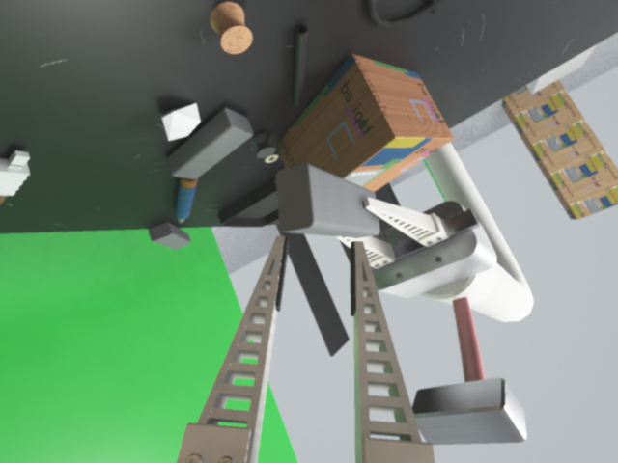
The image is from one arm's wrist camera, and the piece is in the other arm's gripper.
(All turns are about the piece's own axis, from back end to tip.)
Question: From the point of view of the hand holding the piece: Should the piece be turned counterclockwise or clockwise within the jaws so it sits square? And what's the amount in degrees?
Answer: Clockwise, 17 degrees
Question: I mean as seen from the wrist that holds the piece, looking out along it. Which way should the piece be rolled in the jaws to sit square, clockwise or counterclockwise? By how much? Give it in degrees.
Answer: Clockwise, 17 degrees
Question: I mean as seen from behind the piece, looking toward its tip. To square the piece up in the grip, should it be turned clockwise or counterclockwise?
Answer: Clockwise
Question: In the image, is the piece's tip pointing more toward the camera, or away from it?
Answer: Toward
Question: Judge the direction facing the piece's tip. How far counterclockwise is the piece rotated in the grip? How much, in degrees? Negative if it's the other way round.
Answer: -17
